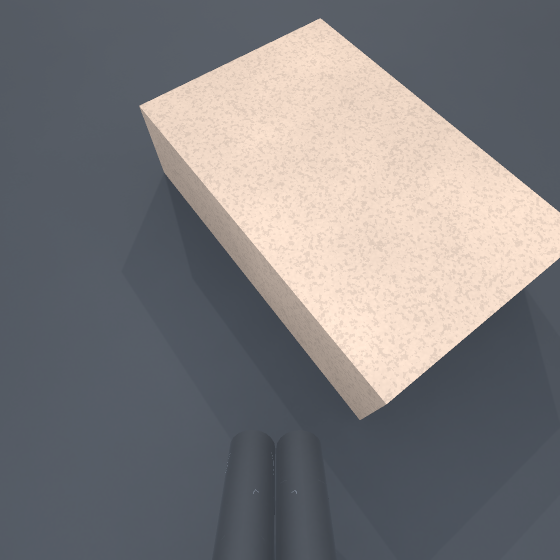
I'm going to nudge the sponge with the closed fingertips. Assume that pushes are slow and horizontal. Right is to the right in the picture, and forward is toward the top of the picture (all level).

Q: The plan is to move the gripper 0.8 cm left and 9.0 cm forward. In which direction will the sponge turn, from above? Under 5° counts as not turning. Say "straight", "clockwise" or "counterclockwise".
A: clockwise
